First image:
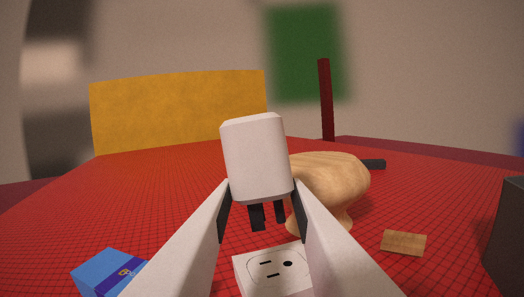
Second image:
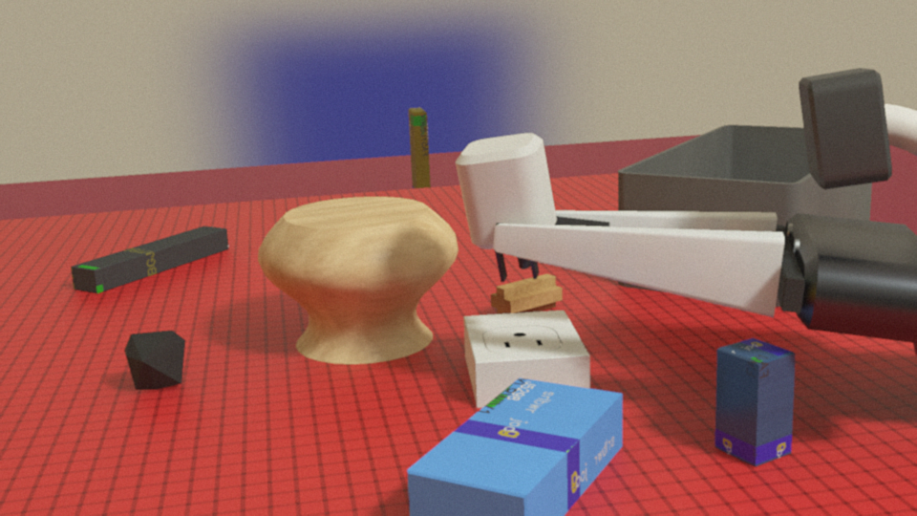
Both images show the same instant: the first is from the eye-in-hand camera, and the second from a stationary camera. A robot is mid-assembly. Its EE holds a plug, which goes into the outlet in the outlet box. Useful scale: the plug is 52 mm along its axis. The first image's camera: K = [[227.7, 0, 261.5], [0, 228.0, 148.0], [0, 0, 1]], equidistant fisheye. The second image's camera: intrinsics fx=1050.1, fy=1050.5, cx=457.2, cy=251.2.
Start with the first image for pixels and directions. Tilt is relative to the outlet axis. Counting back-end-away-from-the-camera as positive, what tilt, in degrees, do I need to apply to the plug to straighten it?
-8 degrees
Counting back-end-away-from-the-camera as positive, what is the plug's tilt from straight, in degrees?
8 degrees
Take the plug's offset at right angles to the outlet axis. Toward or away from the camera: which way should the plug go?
Away from the camera
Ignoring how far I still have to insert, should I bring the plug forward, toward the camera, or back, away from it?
I should bring it back.
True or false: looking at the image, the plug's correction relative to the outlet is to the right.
True
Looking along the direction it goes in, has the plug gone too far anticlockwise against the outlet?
No
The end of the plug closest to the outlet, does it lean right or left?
It leans right.
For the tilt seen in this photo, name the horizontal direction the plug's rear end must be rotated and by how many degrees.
Right, 6°
